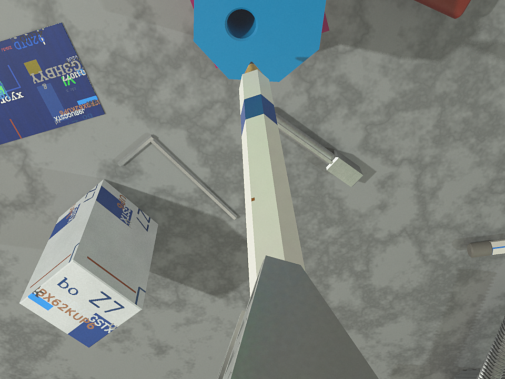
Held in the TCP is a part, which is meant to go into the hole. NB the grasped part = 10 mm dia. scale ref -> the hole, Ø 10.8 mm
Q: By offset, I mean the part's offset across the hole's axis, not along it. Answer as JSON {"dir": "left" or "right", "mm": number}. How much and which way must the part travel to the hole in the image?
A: {"dir": "left", "mm": 2}
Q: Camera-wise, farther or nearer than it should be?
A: Farther
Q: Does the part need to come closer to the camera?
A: Yes.
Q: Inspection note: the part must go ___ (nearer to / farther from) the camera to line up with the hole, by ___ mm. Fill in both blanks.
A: Nearer to, 9 mm
